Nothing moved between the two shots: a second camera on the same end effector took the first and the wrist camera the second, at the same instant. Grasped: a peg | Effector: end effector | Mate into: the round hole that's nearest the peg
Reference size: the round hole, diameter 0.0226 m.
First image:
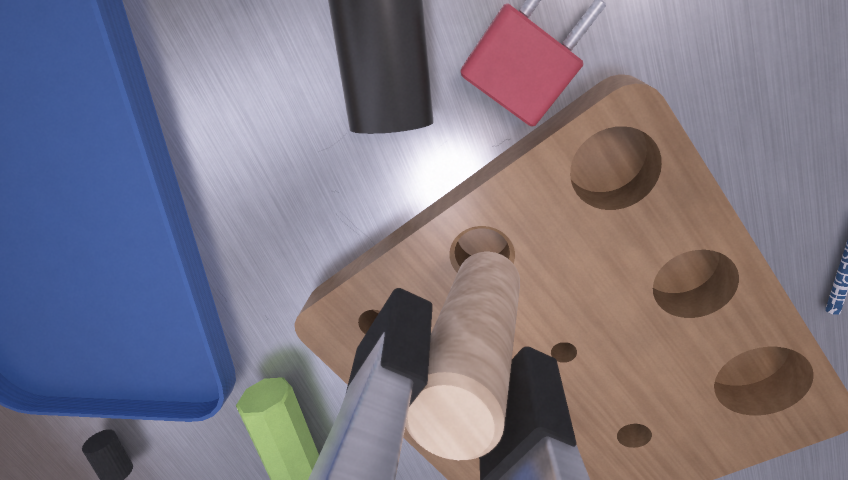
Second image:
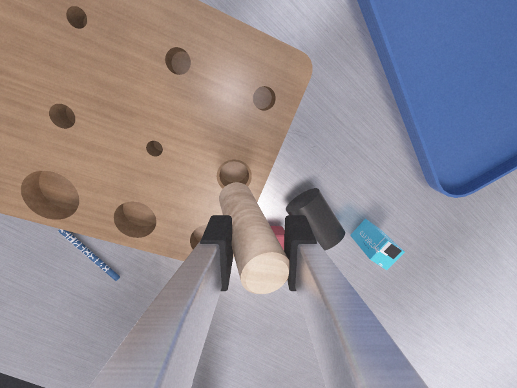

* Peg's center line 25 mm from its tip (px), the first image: [480, 310]
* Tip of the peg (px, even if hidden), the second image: [235, 196]
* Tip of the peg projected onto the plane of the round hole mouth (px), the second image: [234, 183]
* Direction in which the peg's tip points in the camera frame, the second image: [-0.25, -0.42, 0.87]
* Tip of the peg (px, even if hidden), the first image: [488, 279]
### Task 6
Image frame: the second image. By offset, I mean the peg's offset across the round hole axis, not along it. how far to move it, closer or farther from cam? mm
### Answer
closer, 6 mm
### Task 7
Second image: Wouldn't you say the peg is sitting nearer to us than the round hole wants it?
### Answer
No
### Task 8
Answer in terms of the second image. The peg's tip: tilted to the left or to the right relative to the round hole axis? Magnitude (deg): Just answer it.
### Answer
Left, 9°
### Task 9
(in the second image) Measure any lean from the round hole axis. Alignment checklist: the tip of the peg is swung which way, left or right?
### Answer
left
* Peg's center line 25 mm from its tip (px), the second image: [242, 214]
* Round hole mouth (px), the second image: [234, 176]
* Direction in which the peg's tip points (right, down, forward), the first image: [0.23, -0.31, 0.92]
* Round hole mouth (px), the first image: [481, 255]
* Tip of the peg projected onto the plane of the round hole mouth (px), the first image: [489, 245]
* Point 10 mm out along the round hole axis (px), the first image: [481, 267]
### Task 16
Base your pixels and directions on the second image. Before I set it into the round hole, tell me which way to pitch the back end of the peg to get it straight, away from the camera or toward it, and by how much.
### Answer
Toward the camera by 4°
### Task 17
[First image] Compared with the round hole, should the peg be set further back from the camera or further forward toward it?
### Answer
Further back
